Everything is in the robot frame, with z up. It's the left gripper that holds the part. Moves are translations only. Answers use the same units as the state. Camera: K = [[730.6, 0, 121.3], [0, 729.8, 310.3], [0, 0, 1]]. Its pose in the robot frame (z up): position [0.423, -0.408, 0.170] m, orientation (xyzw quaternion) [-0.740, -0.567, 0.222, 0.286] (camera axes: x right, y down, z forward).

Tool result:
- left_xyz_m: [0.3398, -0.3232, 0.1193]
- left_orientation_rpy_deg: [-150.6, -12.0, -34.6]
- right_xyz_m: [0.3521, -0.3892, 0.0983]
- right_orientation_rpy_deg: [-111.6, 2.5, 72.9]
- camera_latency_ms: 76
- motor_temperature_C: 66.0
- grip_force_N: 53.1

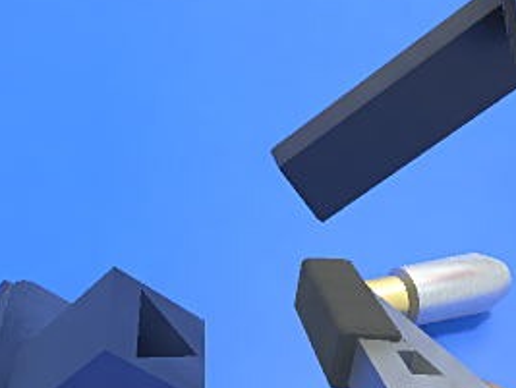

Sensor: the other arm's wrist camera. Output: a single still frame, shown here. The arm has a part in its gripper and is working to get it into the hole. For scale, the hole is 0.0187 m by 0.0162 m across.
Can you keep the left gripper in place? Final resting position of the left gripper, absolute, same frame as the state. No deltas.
[0.3398, -0.3232, 0.1193]
